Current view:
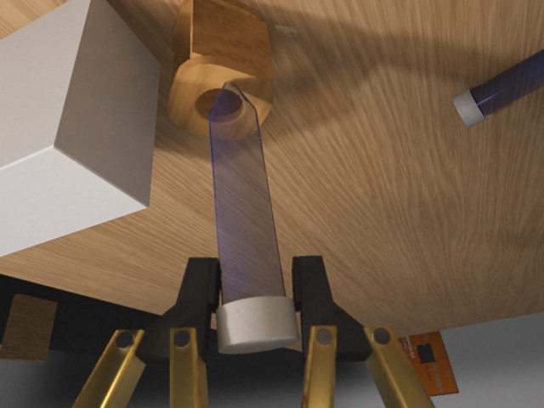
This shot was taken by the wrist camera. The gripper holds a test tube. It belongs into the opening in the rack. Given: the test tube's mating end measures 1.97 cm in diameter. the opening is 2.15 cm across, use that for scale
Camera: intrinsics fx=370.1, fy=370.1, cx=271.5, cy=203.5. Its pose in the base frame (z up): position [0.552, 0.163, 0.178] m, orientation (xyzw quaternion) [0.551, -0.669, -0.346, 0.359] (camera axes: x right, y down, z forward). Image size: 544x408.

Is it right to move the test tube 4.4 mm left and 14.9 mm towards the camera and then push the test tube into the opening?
Not yet. That move goes the wrong way. Tilt the test tube's tail end 2° left, pivoting on its leading end. Move the test tube 4.4 mm left and 14.9 mm away from the camera. Then slide it straight in.

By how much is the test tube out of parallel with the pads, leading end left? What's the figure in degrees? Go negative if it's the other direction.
+7

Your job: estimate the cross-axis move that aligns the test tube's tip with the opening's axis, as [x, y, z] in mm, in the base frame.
[-13.7, 7.4, 0.0]

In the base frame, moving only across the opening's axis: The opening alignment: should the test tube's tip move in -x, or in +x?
-x

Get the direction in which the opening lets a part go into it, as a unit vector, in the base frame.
[0.00, 0.00, -1.00]
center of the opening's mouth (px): (220, 107)
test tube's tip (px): (229, 85)
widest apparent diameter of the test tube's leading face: 12 px
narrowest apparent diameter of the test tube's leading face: 9 px
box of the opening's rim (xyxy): [196, 89, 243, 124]
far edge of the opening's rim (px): (221, 124)
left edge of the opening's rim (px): (196, 108)
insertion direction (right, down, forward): [-0.10, -0.86, 0.50]
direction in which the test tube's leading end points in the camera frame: [-0.14, -0.87, 0.48]
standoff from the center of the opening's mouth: 2.1 mm
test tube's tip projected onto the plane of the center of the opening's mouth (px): (229, 82)
